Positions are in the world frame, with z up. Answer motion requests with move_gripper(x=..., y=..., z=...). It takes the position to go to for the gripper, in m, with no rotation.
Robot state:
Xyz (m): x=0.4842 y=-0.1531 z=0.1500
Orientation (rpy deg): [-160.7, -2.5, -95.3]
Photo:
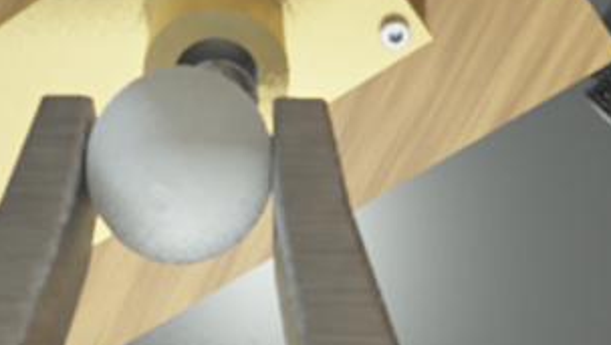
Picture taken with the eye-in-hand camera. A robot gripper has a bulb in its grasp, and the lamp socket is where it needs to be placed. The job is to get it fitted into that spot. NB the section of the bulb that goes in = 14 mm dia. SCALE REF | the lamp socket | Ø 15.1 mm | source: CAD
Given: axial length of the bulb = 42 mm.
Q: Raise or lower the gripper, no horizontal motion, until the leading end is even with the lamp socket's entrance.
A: move_gripper(x=0.4842, y=-0.1531, z=0.1417)

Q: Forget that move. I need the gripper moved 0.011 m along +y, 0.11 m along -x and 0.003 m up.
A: move_gripper(x=0.3742, y=-0.1421, z=0.1530)
